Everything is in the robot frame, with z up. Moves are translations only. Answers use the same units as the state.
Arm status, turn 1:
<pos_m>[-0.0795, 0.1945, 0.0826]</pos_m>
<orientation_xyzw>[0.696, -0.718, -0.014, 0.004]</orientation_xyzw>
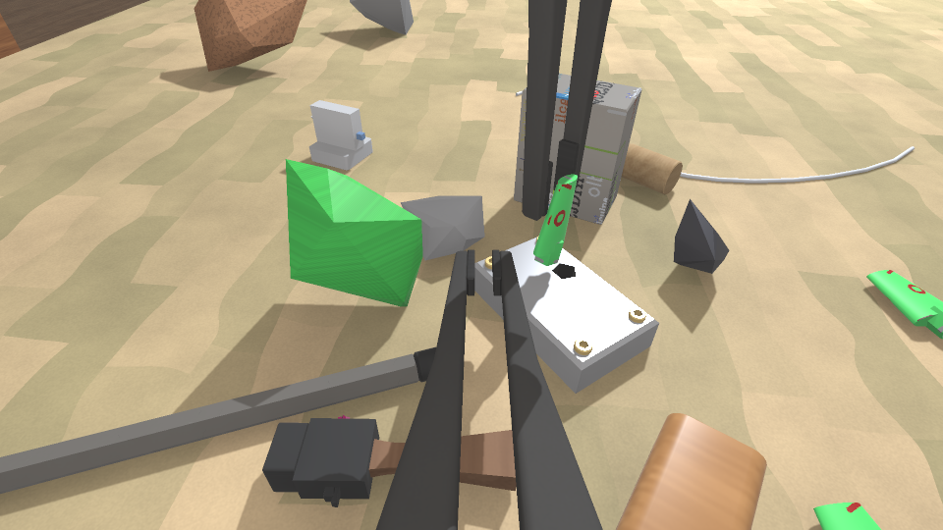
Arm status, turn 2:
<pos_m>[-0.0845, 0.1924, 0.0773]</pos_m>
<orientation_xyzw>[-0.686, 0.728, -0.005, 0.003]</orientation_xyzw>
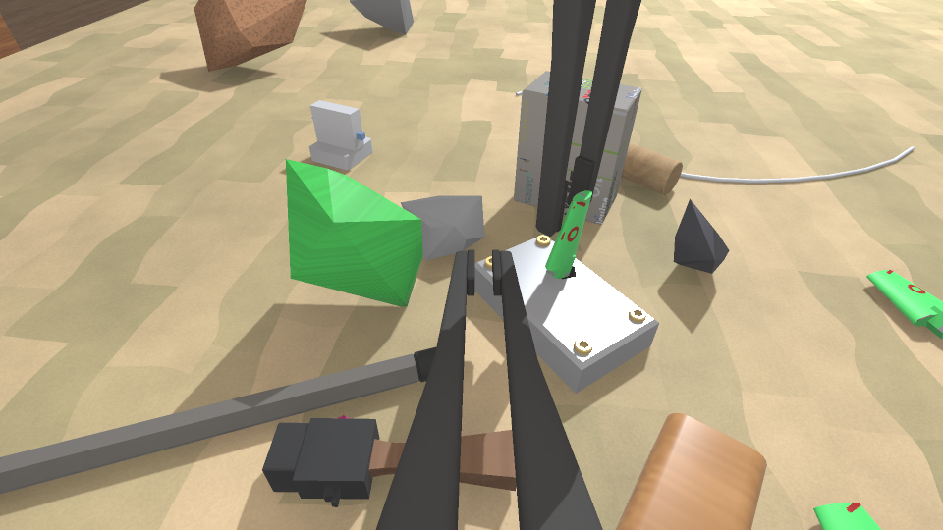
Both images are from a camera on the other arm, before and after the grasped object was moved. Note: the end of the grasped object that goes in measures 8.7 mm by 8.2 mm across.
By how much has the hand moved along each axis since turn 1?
[-0.0050, -0.0021, -0.0053]
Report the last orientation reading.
[-0.686, 0.728, -0.005, 0.003]
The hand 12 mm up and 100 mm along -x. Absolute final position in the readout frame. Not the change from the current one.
[-0.1845, 0.1924, 0.0893]
